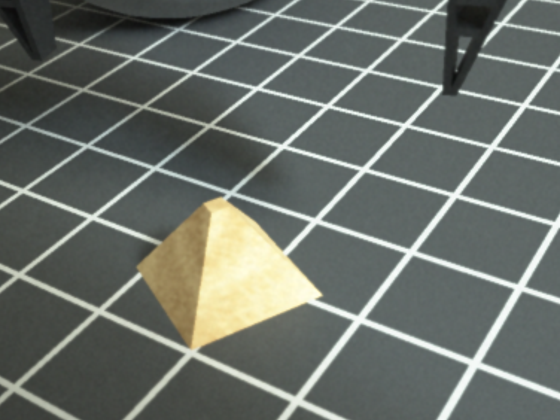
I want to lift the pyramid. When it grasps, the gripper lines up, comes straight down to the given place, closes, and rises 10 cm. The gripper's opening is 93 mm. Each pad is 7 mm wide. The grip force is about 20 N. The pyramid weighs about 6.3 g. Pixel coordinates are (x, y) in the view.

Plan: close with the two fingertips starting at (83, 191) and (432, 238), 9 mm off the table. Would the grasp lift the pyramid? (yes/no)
no
